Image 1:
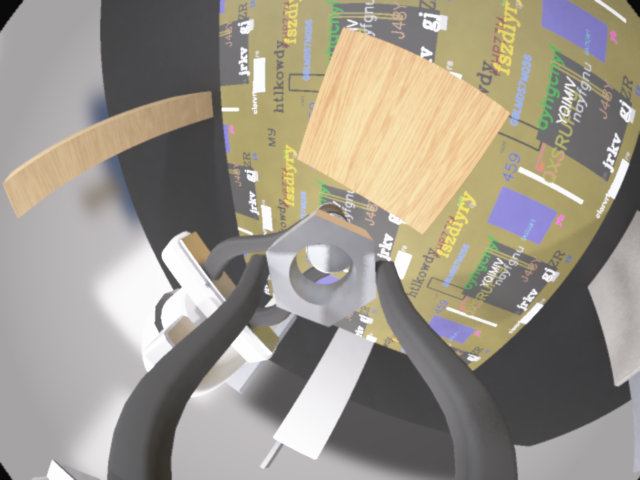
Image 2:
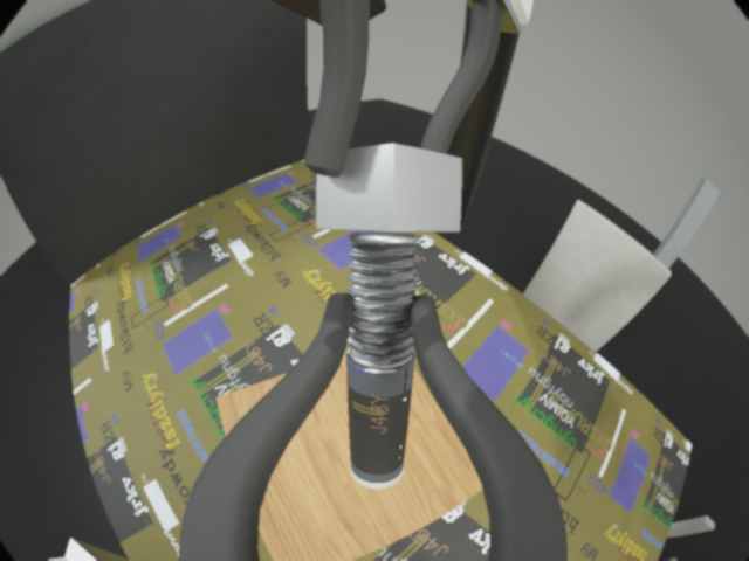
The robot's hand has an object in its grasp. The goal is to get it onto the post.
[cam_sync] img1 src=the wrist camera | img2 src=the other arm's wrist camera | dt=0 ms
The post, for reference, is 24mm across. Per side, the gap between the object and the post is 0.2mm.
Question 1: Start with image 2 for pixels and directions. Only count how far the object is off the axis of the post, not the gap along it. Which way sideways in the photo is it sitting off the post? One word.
right

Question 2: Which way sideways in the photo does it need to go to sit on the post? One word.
left

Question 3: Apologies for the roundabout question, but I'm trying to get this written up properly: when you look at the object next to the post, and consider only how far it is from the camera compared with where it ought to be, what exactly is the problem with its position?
It's too close to the camera

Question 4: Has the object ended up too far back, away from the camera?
No

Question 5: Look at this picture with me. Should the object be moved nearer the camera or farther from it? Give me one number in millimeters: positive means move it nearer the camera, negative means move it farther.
-4.9 mm
